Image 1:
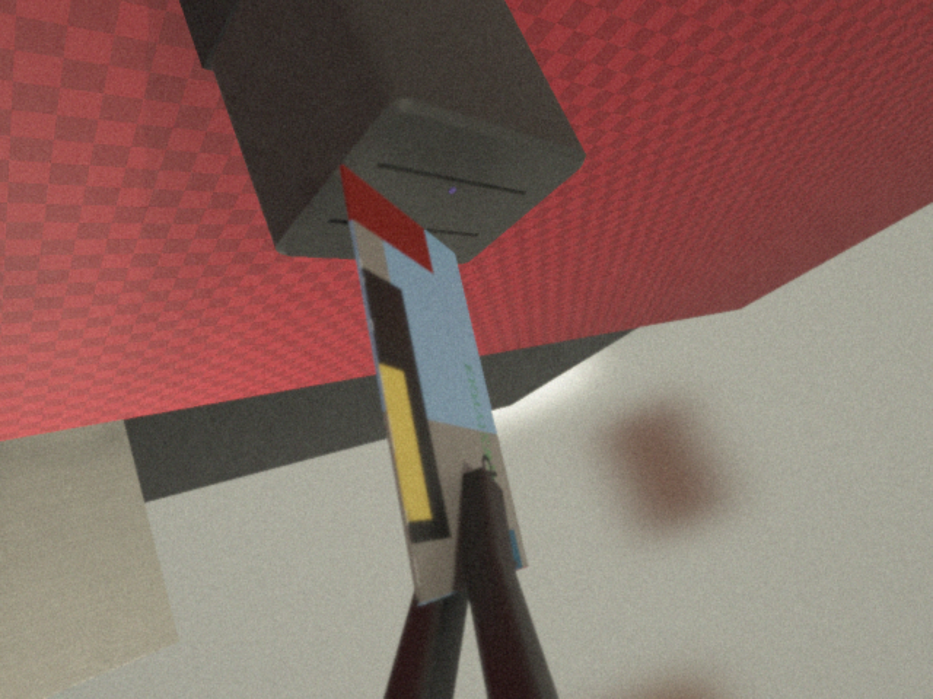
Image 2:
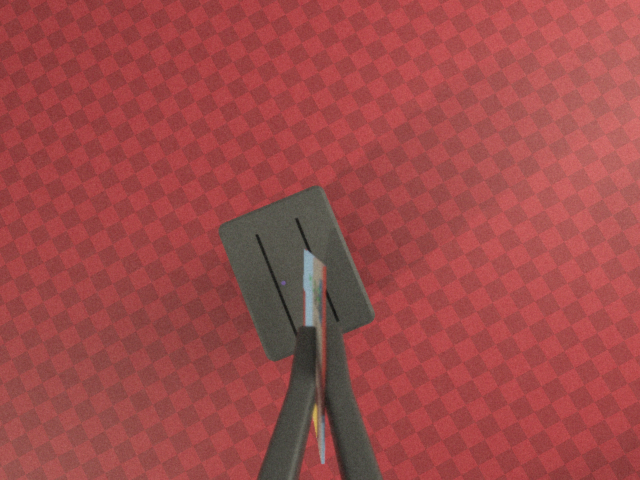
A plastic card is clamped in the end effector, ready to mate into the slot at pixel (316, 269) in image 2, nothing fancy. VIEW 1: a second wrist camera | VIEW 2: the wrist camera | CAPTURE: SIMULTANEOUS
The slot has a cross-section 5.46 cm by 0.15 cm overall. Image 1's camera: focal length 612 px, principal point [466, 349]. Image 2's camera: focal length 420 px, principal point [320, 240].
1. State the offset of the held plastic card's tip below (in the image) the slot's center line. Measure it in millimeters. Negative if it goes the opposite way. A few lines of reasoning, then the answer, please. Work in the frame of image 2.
Tip at [304, 305], slot at [316, 269]
Gap along the axis ≈ 5.5 mm
Pushed straight in, it lands at [305, 304]
Its miss has a component of 35.5 px toward the bottom of the picture
Scale that way ≈ 2.06 px/mm
Offset = 35.5 / 2.06 = 17.2 mm
Final answer: 17.2

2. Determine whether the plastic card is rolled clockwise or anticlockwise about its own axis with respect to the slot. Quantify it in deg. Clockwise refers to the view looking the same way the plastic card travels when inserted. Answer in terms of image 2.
Clockwise, 22°

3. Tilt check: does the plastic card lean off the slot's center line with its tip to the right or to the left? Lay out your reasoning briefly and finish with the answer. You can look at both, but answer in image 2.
Tip at [304, 305]
50 mm back along its center line: [313, 332]
If it were straight, that would be at [293, 317]
The difference has a component of 19.6 px to the right
At about 2.81 px/mm, that's 19.6 / 2.81 = 7.0 mm
Its back end leans asin(7.0 / 50) = 8° that way, so its tip points to the left
Final answer: Left

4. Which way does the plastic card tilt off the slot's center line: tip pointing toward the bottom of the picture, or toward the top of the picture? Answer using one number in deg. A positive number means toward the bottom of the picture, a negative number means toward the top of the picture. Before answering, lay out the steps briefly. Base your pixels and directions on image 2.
Tip at [304, 305]
50 mm back along its center line: [313, 332]
If it were straight, that would be at [293, 317]
The difference has a component of 15.1 px toward the bottom of the picture
At about 2.85 px/mm, that's 15.1 / 2.85 = 5.3 mm
Its back end leans asin(5.3 / 50) = 6° that way, so its tip points toward the top of the picture
Final answer: -6

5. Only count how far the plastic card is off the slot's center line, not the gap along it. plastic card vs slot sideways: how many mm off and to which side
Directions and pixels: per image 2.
5.6 mm, left

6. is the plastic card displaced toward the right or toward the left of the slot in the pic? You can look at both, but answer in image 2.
toward the left
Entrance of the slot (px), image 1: [412, 228]
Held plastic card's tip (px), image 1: [406, 216]
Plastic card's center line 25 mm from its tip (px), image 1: [425, 308]
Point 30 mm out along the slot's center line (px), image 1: [452, 324]
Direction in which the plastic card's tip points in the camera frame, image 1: [-0.21, -0.93, 0.31]
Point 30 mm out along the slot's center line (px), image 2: [313, 269]
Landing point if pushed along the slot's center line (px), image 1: [398, 197]
